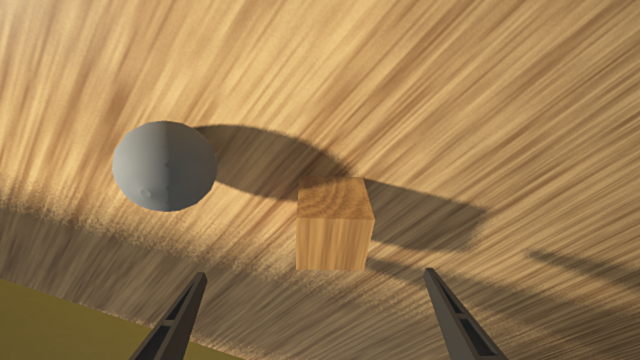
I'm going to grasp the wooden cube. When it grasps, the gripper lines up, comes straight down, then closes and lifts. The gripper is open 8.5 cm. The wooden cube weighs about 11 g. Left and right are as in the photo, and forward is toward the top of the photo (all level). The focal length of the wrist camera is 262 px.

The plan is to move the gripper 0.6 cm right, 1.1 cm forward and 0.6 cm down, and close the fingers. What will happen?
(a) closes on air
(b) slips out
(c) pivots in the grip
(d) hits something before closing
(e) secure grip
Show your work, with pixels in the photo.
Open fingertips: [221, 244] and [440, 240]
Their height above the table: 2.2 cm
Way in: clear.
The fingers overlap it by 0.5 cm from their tips.
Width at the pads: 2.6 cm
Once gripped, the pads press on it head-on.
Weight: about 11 g
Center of mass: [330, 221], 0.3 cm horizontally from the middle of where it's gripped
The pads can hold that.
Answer: e
